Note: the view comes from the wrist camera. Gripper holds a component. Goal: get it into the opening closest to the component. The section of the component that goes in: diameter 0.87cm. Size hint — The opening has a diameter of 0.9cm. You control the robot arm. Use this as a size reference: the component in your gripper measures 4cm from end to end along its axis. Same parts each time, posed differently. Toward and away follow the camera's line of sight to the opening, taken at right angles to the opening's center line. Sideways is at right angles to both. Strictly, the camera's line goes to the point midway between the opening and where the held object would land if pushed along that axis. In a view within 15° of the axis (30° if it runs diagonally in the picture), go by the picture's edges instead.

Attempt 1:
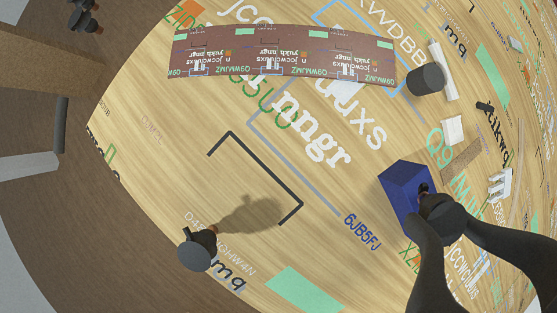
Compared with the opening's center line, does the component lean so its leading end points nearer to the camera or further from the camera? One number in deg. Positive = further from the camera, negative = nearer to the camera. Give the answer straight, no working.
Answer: 19

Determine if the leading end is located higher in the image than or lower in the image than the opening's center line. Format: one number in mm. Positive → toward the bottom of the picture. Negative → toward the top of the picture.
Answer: 4.7

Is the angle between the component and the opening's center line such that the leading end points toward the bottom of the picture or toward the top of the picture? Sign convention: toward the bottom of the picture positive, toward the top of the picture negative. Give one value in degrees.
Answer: -8

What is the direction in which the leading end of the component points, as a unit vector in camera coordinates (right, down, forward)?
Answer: [0.37, -0.11, 0.92]

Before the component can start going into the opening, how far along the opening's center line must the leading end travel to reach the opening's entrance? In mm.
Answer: 1.9 mm

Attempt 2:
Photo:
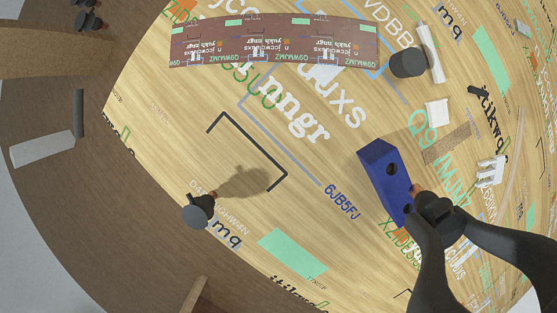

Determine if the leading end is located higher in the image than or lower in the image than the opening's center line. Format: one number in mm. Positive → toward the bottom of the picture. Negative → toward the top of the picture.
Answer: 0.5

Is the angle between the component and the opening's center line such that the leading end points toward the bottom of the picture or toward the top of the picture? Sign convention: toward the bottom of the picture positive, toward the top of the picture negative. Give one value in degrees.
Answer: -6

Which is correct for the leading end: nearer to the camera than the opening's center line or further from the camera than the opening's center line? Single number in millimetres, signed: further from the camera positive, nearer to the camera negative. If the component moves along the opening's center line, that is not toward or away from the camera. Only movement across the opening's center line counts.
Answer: 8.4

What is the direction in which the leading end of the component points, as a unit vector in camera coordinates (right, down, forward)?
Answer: [0.12, -0.37, 0.92]

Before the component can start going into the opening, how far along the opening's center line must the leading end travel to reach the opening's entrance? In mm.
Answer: 22.0 mm

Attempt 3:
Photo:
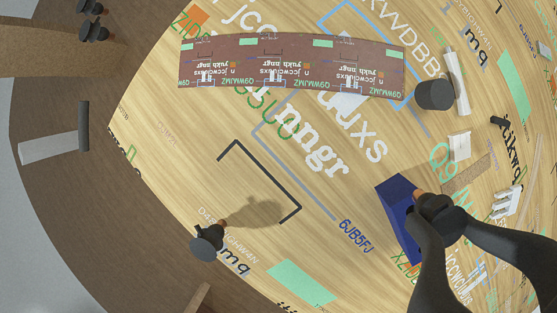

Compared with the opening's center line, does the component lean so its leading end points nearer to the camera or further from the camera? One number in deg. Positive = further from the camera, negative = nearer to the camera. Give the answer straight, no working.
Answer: 5

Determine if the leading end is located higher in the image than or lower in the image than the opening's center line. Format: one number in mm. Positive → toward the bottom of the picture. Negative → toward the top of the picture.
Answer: -9.5

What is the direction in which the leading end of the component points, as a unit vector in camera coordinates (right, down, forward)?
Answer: [0.23, -0.21, 0.95]

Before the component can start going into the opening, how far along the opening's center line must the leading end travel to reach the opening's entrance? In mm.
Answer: 2.7 mm

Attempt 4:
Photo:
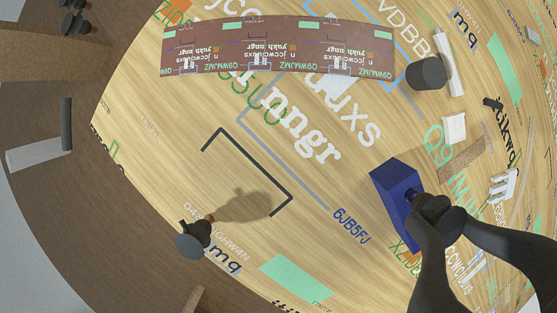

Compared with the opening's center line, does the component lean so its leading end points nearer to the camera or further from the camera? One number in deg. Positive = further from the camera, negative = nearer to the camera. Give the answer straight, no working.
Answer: 0

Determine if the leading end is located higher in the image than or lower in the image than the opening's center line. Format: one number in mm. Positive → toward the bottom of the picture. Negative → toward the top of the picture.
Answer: 0.0

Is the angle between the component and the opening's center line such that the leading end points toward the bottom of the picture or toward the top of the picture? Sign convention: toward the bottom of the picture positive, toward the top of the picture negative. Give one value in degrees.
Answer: 0

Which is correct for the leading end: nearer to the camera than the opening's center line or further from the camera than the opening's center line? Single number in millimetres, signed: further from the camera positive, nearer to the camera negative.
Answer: 0.0

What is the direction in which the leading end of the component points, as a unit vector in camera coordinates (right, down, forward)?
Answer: [0.08, -0.23, 0.97]

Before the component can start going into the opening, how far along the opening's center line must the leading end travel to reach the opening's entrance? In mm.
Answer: 0.4 mm
